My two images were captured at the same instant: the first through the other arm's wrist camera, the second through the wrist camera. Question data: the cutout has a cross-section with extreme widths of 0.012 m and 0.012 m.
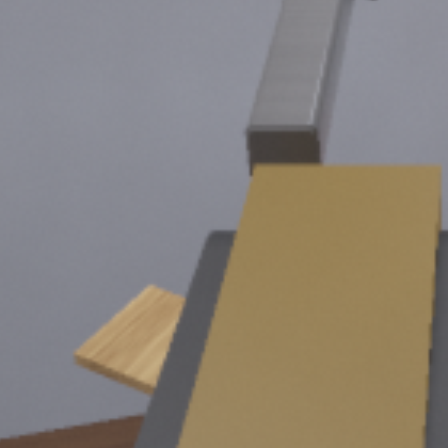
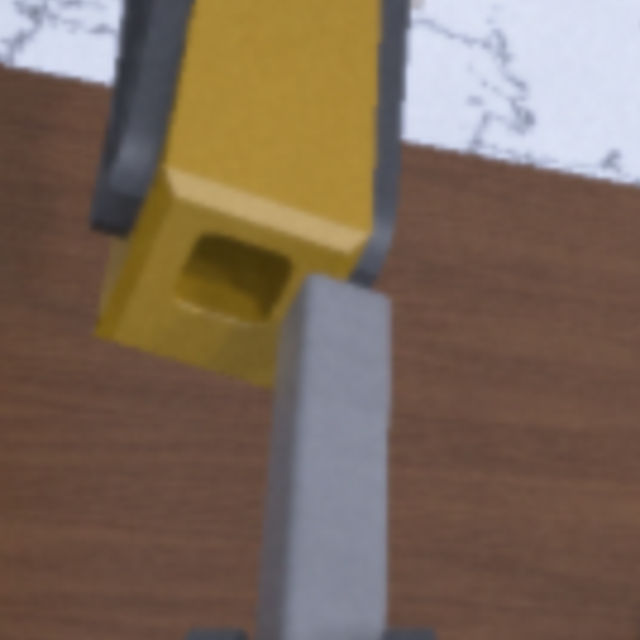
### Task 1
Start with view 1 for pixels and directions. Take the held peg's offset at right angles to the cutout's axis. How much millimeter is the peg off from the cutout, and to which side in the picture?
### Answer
11.9 mm to the left
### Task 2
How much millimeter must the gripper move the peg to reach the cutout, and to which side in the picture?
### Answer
11.9 mm to the right
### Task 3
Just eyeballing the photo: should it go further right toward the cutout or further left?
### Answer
It should go further right.
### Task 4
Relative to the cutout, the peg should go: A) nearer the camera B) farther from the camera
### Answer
B
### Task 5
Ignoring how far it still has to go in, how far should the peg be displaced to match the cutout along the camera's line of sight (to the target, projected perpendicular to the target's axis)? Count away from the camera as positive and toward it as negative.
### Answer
+3.5 mm
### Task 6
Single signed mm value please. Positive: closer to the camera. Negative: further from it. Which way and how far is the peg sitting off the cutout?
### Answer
3.5
